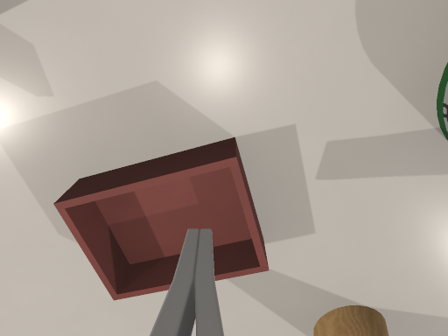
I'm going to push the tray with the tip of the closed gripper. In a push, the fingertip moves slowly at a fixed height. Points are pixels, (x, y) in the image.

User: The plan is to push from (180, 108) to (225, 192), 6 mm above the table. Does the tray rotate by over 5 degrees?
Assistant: Yes

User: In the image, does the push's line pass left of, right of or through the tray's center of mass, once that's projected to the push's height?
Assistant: Right of it

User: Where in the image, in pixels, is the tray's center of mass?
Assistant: (172, 219)
